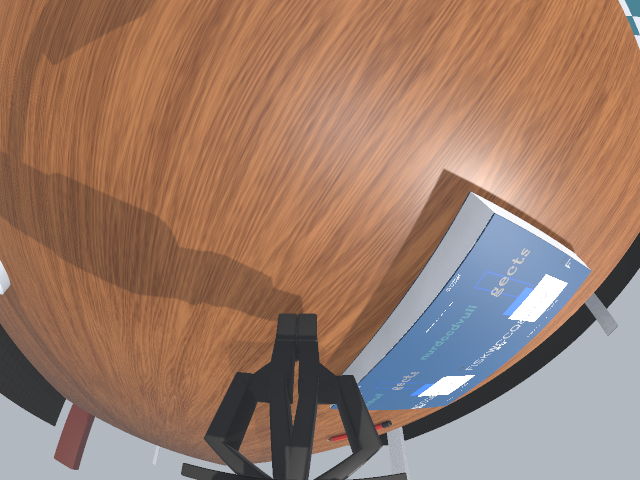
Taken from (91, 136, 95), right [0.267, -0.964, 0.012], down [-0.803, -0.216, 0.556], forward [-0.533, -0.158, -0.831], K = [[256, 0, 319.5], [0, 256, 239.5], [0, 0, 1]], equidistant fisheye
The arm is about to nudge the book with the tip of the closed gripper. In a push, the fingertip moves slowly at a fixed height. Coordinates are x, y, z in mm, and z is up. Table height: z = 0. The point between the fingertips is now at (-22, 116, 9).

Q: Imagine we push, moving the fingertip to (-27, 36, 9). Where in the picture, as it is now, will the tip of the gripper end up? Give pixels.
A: (418, 344)

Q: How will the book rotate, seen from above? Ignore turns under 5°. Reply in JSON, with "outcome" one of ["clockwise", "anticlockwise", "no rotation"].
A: {"outcome": "no rotation"}

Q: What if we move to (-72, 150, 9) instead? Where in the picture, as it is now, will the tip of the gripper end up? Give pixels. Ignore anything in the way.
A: (234, 357)

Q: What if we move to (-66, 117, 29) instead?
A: (280, 388)

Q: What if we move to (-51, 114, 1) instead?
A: (292, 341)

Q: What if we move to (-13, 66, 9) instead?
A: (387, 328)

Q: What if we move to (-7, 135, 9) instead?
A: (266, 302)
